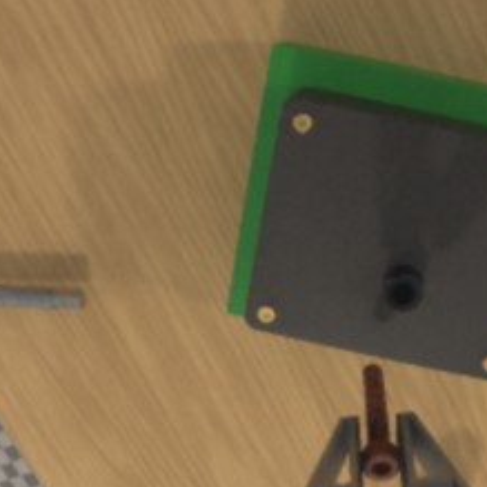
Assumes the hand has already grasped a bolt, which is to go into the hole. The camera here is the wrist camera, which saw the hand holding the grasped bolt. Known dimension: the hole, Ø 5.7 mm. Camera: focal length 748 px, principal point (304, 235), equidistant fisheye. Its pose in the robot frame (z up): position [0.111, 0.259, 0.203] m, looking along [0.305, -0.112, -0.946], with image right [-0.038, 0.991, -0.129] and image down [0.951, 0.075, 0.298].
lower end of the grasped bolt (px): (372, 371)
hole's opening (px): (403, 293)
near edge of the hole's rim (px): (403, 282)
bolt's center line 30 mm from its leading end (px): (380, 452)
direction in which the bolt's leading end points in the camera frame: [0.02, -0.40, 0.92]
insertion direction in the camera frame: [0.13, -0.30, 0.95]
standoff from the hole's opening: 0.0038 m
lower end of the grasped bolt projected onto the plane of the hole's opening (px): (373, 364)

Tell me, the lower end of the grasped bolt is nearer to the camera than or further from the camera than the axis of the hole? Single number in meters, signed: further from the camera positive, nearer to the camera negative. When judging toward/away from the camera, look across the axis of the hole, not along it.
0.0187

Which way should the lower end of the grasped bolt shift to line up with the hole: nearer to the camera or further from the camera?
nearer

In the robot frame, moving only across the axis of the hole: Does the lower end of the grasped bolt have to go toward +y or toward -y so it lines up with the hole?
+y

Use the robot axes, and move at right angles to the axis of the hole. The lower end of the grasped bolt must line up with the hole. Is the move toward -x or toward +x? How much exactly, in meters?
-x, 0.0189 m

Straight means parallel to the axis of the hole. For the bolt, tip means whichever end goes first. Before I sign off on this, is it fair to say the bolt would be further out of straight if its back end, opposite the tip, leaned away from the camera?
Yes

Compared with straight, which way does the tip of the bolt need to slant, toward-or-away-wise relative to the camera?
Away from the camera

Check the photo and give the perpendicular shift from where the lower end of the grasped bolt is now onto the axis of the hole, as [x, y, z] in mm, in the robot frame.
[-18.9, 5.6, 0.0]

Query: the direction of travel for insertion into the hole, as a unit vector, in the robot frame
[0.00, 0.00, -1.00]

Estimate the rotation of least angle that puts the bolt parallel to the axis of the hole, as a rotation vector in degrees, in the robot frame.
[6, -6, 0]
